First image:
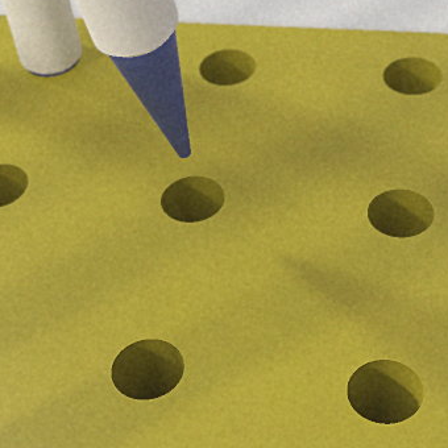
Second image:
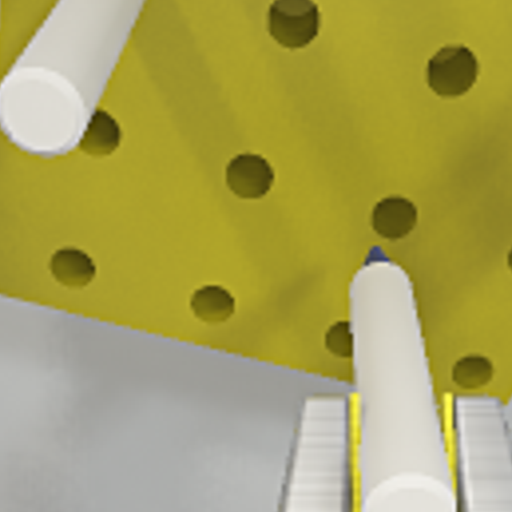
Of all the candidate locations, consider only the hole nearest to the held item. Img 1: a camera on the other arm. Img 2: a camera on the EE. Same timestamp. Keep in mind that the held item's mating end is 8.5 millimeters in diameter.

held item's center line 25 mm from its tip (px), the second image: (381, 301)
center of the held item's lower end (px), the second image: (374, 249)
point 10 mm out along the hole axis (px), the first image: (184, 146)
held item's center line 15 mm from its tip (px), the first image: (150, 64)
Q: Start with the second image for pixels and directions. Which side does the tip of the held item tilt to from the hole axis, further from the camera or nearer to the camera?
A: further
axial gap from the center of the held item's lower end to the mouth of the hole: 1.28 cm
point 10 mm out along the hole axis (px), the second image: (398, 242)
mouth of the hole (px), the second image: (394, 218)
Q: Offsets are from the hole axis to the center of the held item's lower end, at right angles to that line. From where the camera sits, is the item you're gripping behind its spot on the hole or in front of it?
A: In front
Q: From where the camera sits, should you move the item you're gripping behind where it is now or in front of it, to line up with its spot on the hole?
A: Behind
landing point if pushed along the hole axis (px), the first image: (195, 221)
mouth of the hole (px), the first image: (192, 198)
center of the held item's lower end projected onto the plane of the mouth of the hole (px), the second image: (371, 217)
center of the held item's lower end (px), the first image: (184, 153)
